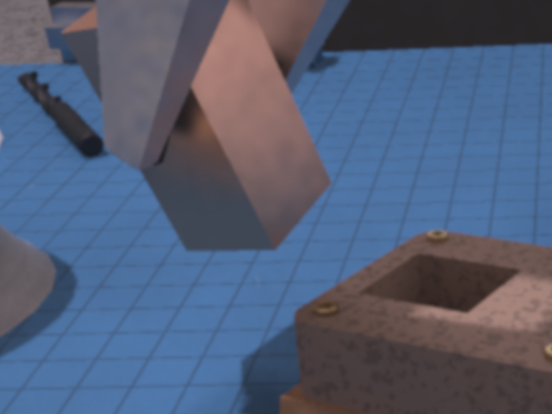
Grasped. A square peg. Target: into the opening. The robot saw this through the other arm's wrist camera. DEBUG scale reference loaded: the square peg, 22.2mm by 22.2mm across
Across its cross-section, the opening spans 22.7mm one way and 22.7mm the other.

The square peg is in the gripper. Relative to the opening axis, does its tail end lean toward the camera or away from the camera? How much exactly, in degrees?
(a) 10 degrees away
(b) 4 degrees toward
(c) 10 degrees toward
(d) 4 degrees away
c

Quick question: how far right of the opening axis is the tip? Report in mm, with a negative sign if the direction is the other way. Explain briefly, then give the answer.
Tip at [259, 217], opening at [441, 281]
Gap along the axis ≈ 7.0 mm
Pushed straight in, it lands at [263, 250]
Its miss has a component of 174.5 px left
Scale that way ≈ 5.21 px/mm
Offset = 174.5 / 5.21 = 33.5 mm
So: -33.5

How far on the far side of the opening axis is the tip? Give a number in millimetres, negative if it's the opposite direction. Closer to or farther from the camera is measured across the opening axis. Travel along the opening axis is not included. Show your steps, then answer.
Tip at [259, 217], opening at [441, 281]
Gap along the axis ≈ 7.0 mm
Pushed straight in, it lands at [263, 250]
Its miss has a component of 42.3 px away from the camera
Scale that way ≈ 1.84 px/mm
Offset = 42.3 / 1.84 = 23.0 mm
So: 23.0

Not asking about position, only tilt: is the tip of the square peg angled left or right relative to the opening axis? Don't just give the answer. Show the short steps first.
Tip at [259, 217]
20 mm back along its center line: [214, 129]
If it were straight, that would be at [248, 116]
The difference has a component of 33.6 px left
At about 5.42 px/mm, that's 33.6 / 5.42 = 6.2 mm
Its tail end leans asin(6.2 / 20) = 18° that way, so its tip points right
So: Right

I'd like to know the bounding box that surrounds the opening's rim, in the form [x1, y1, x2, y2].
[356, 253, 522, 313]

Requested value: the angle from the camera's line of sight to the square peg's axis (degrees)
65 degrees

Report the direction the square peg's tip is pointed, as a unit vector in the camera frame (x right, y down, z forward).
[0.29, 0.74, 0.60]

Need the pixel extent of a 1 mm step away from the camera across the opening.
2.0
